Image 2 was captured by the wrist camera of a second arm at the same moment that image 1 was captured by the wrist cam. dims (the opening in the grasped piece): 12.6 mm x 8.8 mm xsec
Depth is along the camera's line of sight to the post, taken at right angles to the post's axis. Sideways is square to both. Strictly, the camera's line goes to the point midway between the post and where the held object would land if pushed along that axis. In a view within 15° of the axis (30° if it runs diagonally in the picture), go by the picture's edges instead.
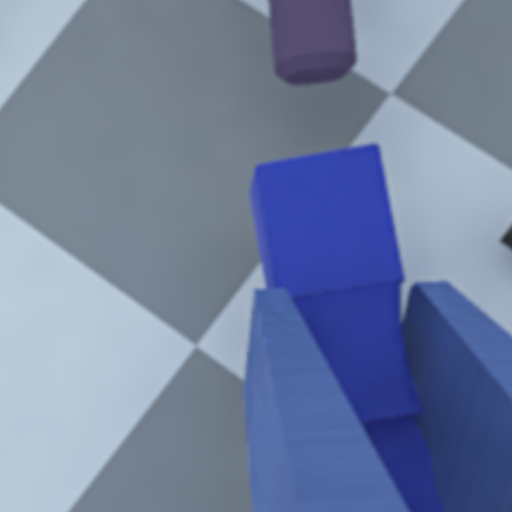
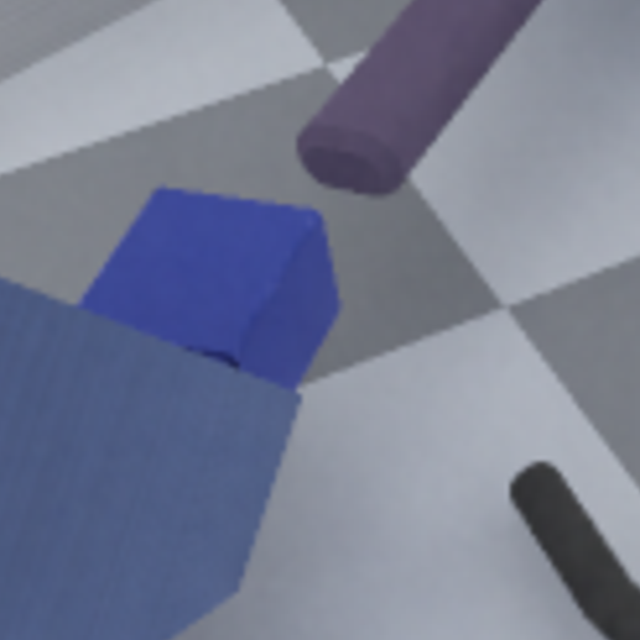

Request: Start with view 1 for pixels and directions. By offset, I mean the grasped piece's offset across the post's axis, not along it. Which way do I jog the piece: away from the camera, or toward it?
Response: away

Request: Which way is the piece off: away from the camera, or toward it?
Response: toward

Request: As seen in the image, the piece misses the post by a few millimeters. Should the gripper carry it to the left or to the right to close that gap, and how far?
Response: To the right, 2 mm

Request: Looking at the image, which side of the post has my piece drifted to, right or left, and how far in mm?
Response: Left, 2 mm

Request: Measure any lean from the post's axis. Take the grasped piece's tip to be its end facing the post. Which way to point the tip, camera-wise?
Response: Away from the camera.

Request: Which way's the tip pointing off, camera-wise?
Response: Toward the camera.

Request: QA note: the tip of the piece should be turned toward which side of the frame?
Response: Right

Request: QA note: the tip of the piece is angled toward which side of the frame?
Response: Left
